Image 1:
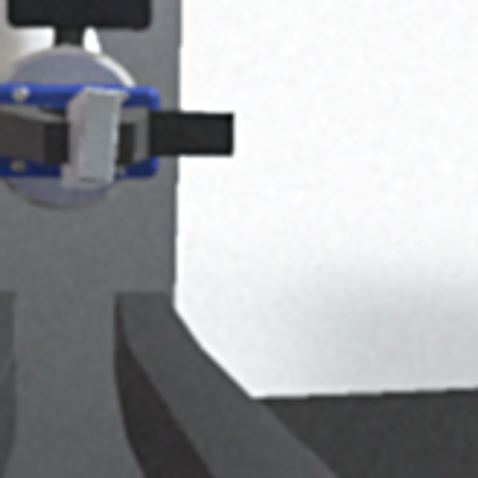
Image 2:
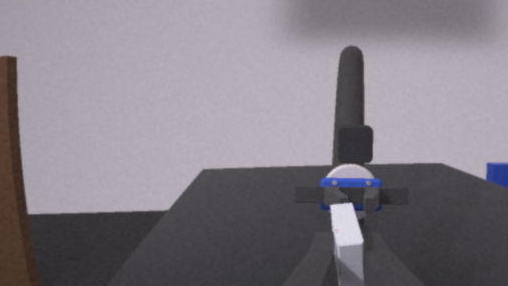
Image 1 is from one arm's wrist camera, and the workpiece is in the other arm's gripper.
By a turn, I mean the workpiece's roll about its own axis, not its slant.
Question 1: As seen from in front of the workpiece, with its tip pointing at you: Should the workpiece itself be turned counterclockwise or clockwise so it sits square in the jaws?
Counterclockwise

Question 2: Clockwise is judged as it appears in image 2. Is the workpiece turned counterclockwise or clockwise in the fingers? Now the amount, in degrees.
Counterclockwise, 5°

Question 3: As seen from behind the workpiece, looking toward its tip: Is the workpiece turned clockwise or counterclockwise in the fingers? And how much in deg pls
Counterclockwise, 5°

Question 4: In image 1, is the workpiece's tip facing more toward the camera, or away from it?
Toward

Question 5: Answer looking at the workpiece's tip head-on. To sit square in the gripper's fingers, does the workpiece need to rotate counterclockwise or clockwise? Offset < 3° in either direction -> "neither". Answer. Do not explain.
Counterclockwise
